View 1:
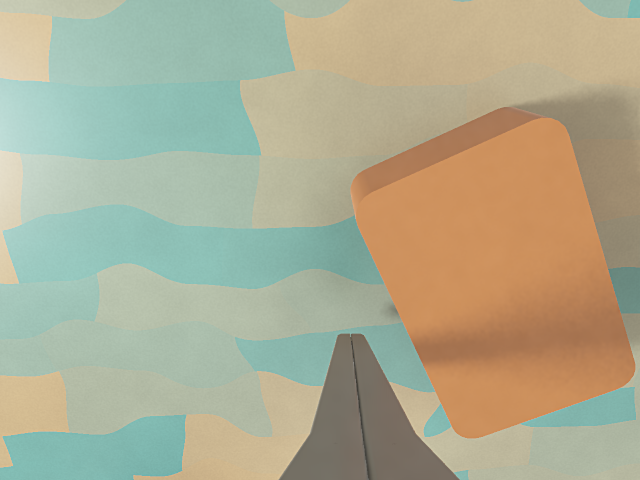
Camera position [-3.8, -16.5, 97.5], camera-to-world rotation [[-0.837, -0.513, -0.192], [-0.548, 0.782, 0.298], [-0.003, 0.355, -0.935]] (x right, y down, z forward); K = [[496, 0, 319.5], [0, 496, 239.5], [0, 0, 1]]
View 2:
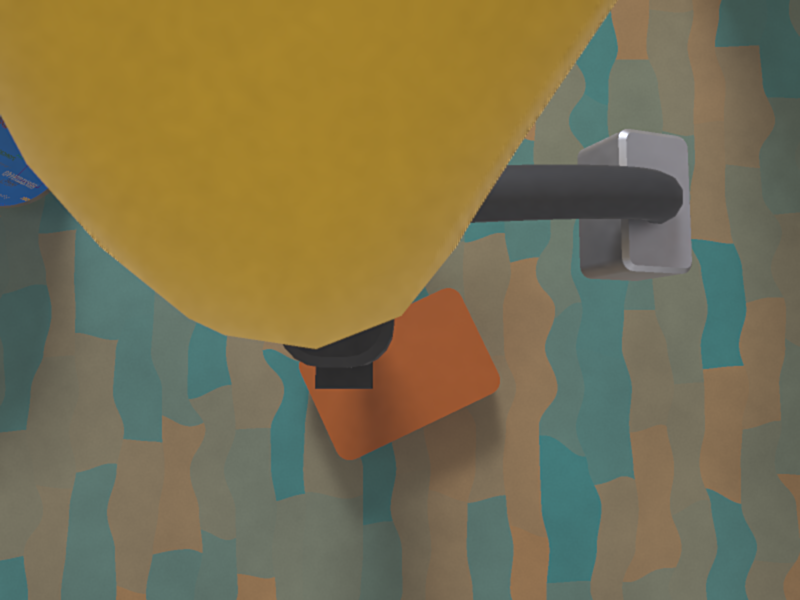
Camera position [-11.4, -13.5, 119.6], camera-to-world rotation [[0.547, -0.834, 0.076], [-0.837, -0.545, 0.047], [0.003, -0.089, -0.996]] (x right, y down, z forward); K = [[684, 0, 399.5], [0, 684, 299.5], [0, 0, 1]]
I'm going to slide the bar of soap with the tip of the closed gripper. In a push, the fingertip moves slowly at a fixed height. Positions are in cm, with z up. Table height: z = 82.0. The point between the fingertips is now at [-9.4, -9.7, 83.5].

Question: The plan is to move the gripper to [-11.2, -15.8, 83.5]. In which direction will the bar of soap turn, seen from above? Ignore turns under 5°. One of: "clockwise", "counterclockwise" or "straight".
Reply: clockwise
